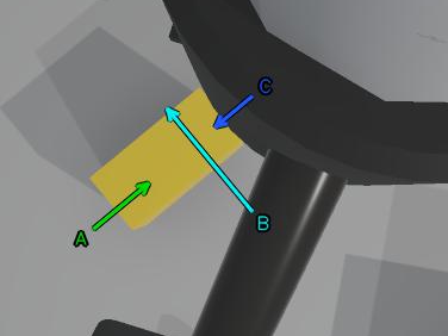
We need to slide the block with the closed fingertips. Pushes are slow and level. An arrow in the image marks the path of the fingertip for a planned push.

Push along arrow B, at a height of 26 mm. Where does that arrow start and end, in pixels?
From [251, 210] to [168, 109]

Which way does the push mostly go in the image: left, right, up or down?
up

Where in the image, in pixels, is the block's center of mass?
[171, 160]

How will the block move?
It slides, and turns counterclockwise by about 60° (seen from above).
